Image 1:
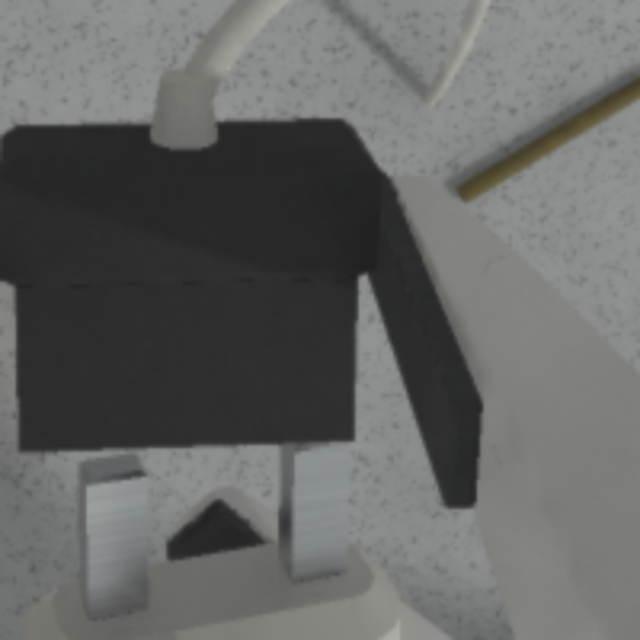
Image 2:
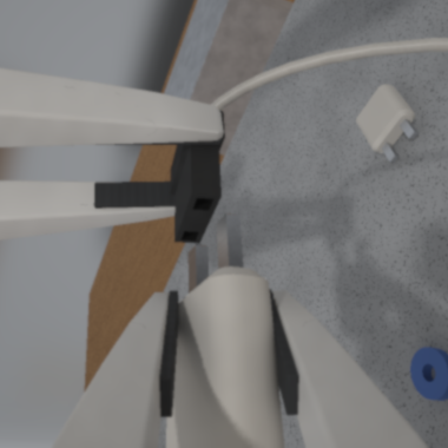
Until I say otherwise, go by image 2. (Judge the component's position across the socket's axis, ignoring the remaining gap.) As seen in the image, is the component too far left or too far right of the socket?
Too far right
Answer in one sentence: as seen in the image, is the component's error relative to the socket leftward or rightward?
Its error is rightward.
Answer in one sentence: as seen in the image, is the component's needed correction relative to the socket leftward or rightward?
Its needed correction is leftward.
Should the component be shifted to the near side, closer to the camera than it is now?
No
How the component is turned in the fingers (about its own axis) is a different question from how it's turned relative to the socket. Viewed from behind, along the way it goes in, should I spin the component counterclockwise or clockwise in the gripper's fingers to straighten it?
counterclockwise
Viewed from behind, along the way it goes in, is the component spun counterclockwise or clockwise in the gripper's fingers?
clockwise
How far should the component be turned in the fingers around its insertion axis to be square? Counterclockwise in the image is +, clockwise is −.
22°
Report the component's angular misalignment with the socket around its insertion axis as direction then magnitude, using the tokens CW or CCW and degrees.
CW 11
